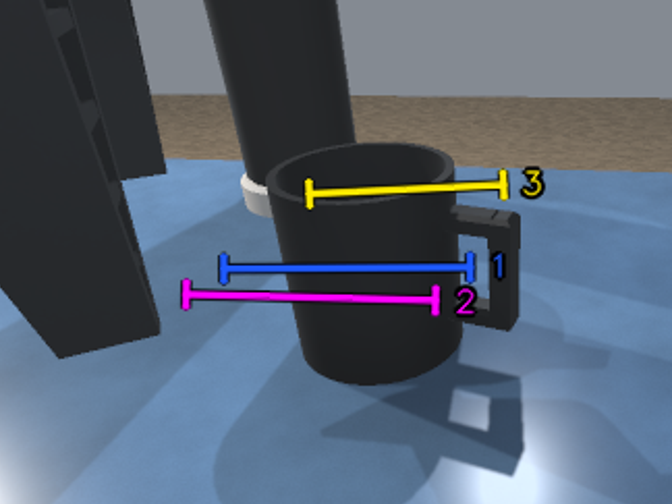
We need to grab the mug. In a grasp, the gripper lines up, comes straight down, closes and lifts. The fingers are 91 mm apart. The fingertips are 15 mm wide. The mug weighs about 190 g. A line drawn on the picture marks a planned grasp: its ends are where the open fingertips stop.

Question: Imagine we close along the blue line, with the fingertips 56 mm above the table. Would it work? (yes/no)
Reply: no
